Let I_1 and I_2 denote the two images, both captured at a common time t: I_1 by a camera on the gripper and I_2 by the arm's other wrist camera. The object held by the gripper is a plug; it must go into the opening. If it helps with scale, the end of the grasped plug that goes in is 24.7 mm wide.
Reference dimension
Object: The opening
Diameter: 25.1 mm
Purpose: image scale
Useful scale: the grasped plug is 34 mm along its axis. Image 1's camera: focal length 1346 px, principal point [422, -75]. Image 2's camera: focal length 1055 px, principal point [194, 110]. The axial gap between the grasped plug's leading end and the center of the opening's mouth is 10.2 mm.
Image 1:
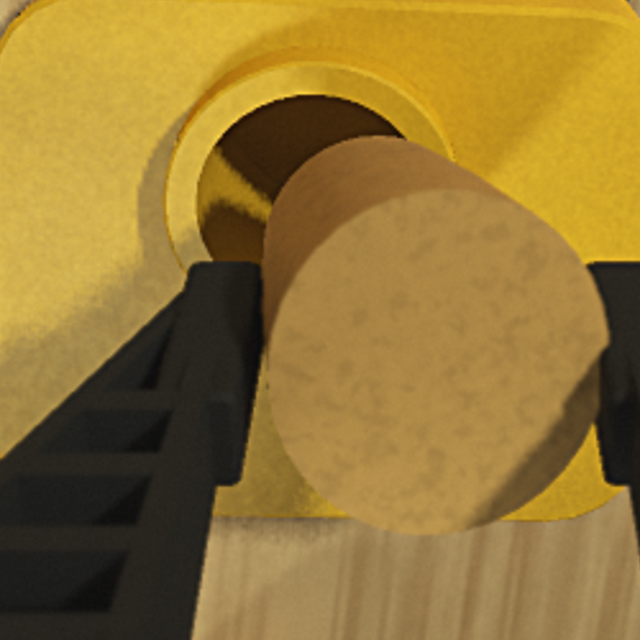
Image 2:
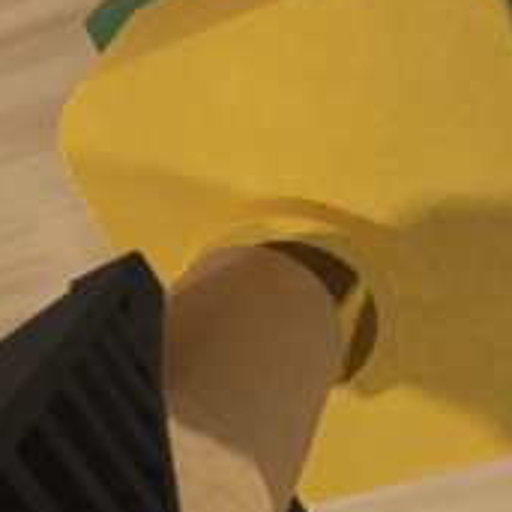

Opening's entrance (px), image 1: [312, 205]
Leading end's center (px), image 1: [374, 246]
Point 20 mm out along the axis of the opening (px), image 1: [306, 291]
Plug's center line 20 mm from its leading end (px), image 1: [408, 305]
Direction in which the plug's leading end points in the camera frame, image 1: [-0.18, -0.02, 0.98]
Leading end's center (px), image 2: [257, 324]
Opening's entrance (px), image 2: [285, 321]
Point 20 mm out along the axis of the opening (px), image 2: [273, 412]
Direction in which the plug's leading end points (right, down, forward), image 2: [0.37, -0.31, 0.88]
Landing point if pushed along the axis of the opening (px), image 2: [264, 283]
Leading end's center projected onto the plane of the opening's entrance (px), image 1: [373, 205]
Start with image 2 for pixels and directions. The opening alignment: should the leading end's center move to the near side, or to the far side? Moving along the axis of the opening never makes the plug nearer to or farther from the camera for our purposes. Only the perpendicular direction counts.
Far side
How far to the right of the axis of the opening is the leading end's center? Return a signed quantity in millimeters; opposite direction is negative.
-3.6
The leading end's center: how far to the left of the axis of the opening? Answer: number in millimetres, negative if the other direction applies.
3.6
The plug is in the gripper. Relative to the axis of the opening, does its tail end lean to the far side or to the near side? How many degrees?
Near side, 1°
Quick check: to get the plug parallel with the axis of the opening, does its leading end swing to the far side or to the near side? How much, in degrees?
Near side, 1°
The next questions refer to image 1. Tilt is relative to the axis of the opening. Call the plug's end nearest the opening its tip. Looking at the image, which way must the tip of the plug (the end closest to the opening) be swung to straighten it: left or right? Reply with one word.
right
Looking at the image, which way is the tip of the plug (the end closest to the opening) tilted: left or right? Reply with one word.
left
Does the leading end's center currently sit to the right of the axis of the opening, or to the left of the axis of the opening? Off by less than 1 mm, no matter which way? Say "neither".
Right
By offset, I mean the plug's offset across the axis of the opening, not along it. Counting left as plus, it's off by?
-6.5 mm
